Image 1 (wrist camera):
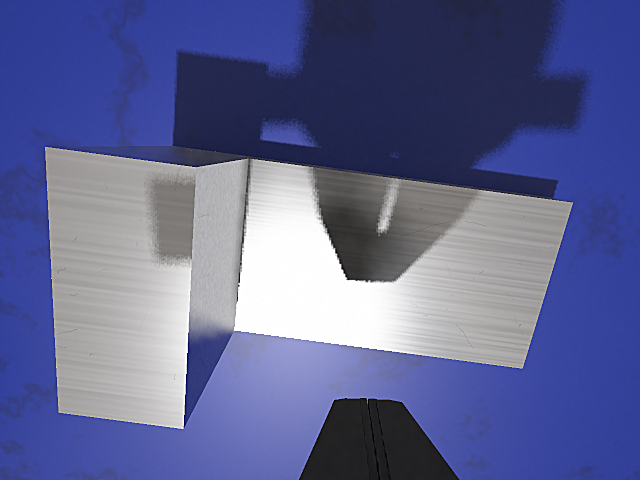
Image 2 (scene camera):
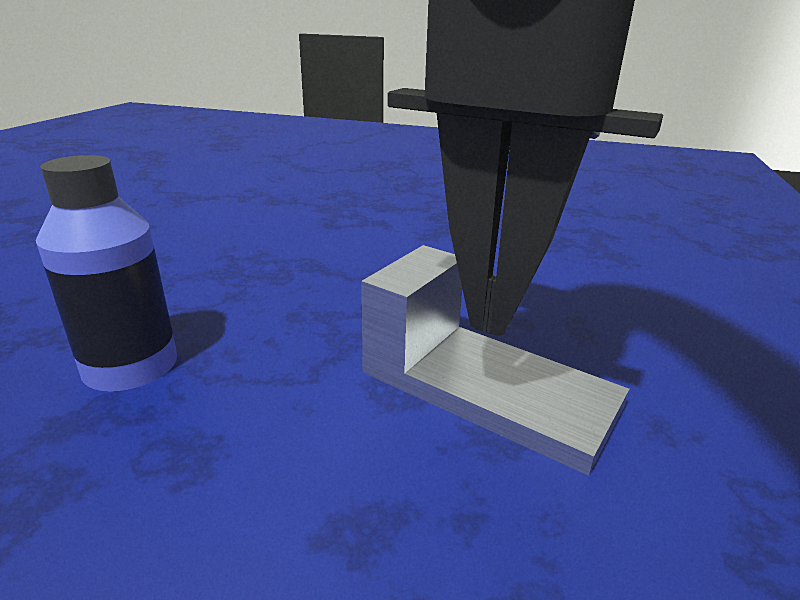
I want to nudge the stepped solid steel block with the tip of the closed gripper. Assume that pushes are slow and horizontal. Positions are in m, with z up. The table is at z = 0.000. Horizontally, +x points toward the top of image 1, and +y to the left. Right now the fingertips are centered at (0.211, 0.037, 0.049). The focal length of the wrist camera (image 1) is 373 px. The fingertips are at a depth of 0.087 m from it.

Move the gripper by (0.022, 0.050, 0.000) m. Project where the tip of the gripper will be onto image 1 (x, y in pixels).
(141, 315)

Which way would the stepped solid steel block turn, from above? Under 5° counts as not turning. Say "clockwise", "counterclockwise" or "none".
clockwise

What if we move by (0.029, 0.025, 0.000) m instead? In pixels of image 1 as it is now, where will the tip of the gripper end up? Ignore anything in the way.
(255, 286)

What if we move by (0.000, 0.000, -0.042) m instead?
(355, 322)
